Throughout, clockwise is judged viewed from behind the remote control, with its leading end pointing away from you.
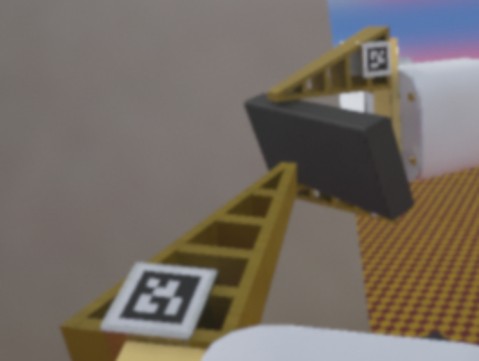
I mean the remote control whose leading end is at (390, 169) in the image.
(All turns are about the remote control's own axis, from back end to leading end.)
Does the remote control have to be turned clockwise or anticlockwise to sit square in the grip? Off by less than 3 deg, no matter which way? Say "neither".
Anticlockwise
